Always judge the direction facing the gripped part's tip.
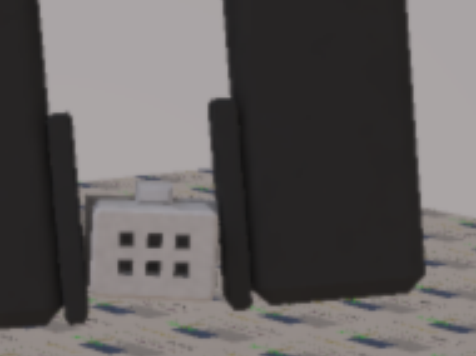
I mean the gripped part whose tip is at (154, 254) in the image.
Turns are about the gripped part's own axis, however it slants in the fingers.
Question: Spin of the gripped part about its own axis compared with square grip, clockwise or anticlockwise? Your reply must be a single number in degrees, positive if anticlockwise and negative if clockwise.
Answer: -8
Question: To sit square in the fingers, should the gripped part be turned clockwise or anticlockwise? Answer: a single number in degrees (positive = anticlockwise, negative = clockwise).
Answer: +8
